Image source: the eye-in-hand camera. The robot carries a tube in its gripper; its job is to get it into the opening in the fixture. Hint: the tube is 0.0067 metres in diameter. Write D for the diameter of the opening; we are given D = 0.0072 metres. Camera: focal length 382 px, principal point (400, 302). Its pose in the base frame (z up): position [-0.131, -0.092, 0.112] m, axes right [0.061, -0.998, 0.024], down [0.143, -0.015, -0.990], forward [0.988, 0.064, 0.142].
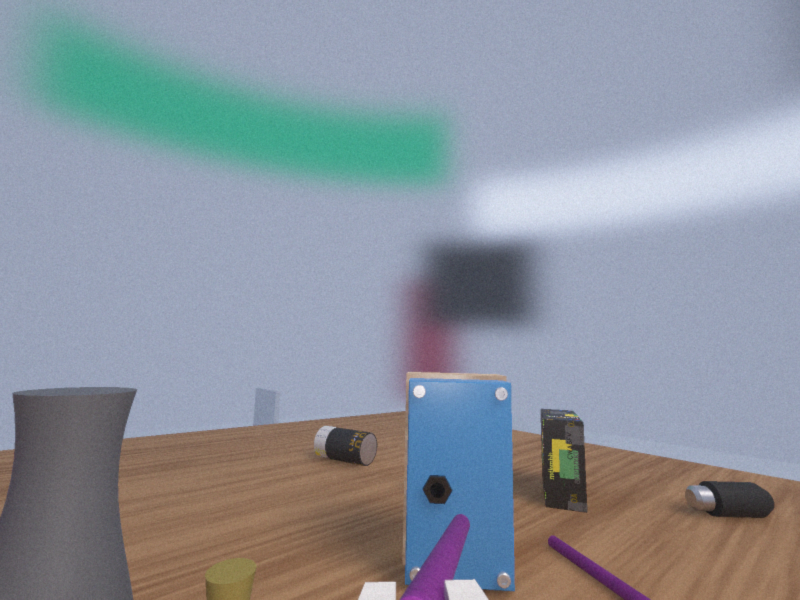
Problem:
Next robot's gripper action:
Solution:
Tilt the tube's tail end 6.7° to the right and 15.4° further from the camera, pivoting on its tip. Move the tube 8 mm to the left and 1 mm further from the camera. Then push it straight in.
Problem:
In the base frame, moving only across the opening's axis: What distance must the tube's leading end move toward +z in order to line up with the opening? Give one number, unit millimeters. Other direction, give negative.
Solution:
-2
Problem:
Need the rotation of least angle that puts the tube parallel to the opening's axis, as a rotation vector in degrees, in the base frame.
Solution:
[0, -14, 9]
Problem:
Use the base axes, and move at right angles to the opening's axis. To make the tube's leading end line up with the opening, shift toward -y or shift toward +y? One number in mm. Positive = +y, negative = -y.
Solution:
7
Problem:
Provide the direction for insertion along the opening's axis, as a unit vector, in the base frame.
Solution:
[1.00, 0.00, 0.00]
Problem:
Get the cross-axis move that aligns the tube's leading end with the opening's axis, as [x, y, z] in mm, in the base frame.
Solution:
[0.0, 7.4, -2.1]
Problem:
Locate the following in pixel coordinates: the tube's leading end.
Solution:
(461, 523)
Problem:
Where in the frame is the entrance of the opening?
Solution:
(437, 490)
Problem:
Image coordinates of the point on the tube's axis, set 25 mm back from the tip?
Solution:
(455, 535)
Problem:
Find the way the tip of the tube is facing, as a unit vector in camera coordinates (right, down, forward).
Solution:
[0.21, 0.38, 0.90]
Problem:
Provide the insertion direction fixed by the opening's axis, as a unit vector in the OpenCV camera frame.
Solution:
[0.06, 0.14, 0.99]
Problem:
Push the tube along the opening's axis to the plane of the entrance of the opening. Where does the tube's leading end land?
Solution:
(452, 486)
